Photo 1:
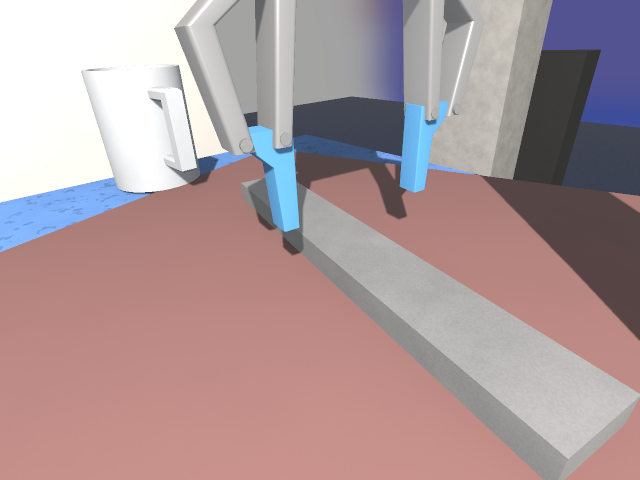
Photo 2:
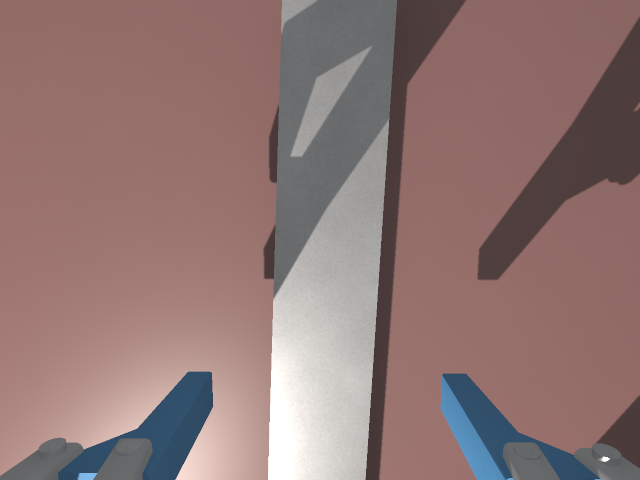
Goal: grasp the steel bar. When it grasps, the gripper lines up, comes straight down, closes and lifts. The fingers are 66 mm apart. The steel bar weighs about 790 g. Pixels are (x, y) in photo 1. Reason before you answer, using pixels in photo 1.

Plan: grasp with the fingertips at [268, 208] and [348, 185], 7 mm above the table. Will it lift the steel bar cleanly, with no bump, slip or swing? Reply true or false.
Way in: a finger hits the steel bar at [266, 204].
Answer: false
